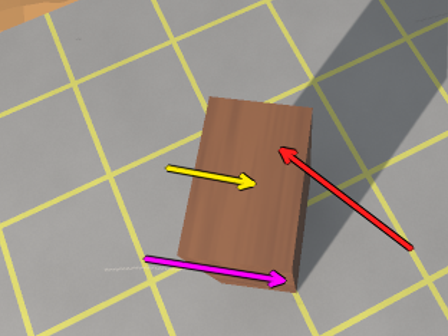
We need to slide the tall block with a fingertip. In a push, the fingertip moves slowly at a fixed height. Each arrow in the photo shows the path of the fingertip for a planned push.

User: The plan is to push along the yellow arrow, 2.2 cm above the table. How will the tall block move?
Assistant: It slides, and turns clockwise by about 30° (seen from above).
